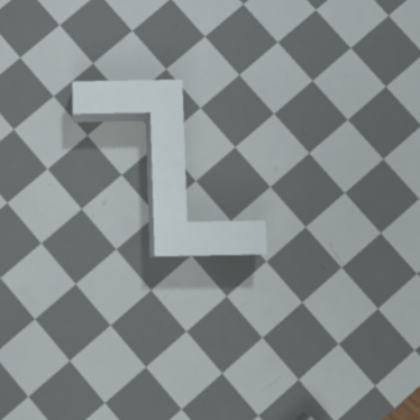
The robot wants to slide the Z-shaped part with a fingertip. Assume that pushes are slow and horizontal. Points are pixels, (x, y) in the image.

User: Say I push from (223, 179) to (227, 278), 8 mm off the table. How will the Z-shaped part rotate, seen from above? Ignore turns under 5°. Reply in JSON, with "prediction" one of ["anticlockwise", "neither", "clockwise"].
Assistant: {"prediction": "clockwise"}
